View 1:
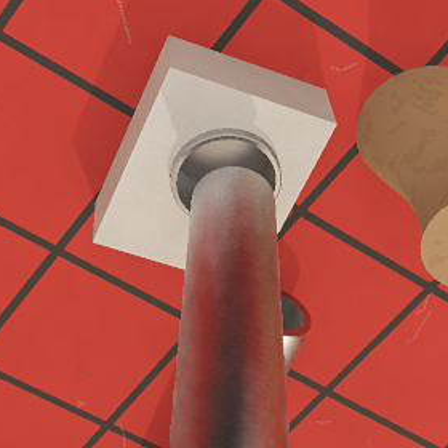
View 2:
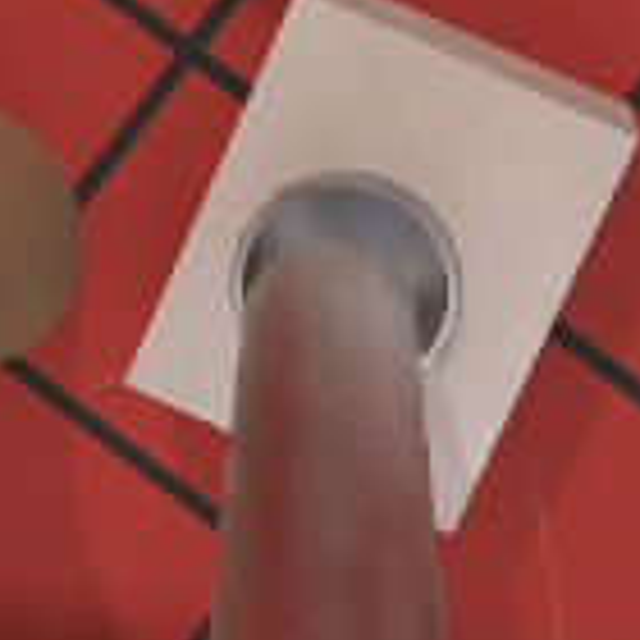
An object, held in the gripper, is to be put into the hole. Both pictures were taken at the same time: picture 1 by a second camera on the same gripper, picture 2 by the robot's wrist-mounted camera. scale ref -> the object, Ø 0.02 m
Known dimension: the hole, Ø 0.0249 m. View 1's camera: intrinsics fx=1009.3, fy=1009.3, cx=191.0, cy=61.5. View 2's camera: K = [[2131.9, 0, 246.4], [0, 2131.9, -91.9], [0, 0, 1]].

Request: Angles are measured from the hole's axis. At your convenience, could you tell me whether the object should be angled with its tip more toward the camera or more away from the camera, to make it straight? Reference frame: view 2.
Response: Away
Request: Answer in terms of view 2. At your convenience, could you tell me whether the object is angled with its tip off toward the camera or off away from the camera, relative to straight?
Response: Toward
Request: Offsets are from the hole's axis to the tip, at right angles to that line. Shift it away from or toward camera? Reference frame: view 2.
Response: Toward
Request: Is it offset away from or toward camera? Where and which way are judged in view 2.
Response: Away
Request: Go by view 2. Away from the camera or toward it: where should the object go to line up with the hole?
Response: Toward it
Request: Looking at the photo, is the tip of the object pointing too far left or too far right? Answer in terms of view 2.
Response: It's pointing too far left.
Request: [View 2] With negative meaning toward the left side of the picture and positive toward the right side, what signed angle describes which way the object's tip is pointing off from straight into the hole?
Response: -5.9°
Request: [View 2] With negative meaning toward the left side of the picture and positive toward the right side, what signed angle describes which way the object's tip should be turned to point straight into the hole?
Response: +5.9°
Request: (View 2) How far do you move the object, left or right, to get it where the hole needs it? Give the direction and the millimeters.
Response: 0.8 mm right
